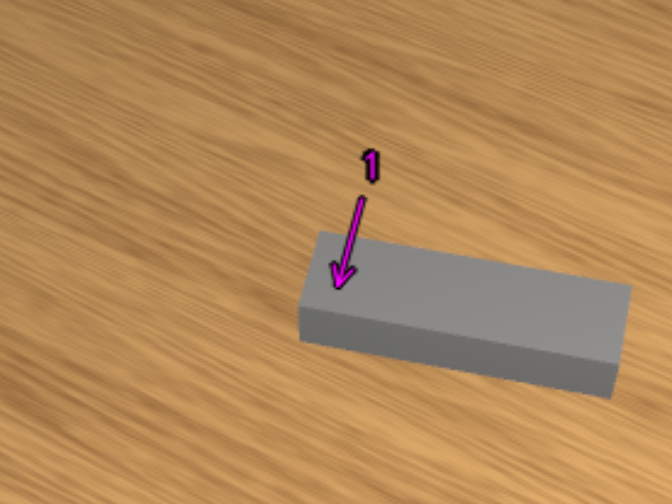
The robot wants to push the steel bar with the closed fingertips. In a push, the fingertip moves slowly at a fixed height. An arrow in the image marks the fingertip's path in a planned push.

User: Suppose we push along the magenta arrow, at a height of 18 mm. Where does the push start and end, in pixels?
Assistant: From [362, 198] to [338, 285]

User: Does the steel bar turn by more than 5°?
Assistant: Yes
